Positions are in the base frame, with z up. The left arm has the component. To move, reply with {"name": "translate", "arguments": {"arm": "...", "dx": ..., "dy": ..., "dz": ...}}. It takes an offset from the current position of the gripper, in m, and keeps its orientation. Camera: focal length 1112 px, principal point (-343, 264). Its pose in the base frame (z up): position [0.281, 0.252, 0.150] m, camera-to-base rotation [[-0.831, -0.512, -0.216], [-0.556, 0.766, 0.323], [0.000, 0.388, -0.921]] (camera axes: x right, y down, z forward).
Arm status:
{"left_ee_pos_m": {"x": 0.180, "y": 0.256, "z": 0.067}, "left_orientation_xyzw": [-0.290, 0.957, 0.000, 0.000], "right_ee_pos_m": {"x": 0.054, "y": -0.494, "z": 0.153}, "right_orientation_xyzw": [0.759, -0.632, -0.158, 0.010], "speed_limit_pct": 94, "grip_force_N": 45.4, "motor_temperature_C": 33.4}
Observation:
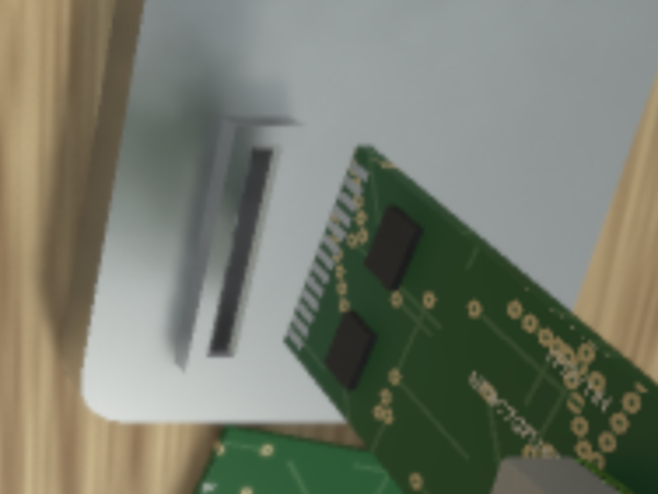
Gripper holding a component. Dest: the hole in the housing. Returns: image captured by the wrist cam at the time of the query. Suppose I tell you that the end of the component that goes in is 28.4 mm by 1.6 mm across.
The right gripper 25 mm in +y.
{"name": "translate", "arguments": {"arm": "right", "dx": 0.000, "dy": 0.025, "dz": 0.000}}
